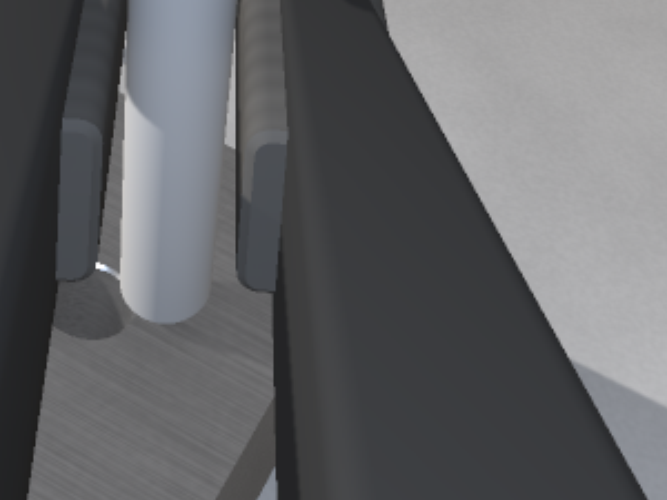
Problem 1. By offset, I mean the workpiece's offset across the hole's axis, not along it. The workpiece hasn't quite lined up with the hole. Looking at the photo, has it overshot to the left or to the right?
It has overshot to the right.

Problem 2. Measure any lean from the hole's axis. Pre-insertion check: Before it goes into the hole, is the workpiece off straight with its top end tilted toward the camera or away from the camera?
Its top end is tilted 15° toward the camera.

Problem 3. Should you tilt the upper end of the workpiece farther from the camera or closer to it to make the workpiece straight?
farther

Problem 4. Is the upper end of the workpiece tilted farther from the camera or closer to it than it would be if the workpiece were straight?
closer

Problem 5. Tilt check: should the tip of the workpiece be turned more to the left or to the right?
left

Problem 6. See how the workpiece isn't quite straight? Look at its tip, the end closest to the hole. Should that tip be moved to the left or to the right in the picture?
Left

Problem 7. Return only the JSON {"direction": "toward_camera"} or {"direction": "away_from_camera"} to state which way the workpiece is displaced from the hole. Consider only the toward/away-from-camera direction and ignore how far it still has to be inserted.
{"direction": "away_from_camera"}

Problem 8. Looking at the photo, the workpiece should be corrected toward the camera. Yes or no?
Yes

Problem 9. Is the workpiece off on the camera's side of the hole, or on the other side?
the other side
